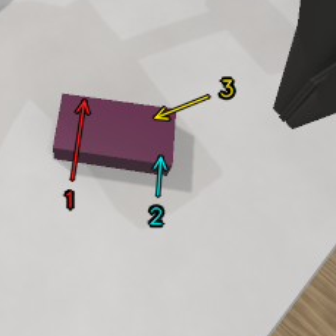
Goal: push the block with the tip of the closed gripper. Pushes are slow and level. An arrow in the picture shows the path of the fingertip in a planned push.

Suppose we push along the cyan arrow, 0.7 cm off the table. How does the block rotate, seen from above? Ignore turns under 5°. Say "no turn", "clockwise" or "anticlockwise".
anticlockwise

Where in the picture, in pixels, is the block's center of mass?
(114, 134)

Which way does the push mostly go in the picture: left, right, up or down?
up
